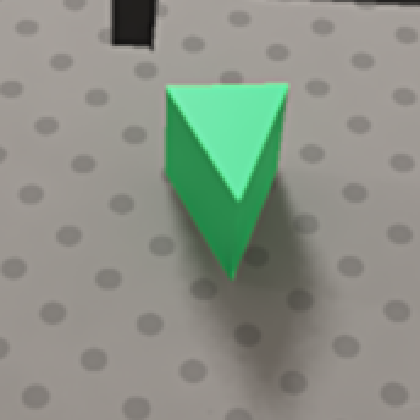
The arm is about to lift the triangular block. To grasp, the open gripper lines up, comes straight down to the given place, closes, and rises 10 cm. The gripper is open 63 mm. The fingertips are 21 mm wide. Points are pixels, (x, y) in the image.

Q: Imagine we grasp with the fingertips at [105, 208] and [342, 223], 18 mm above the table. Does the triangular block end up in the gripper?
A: Yes
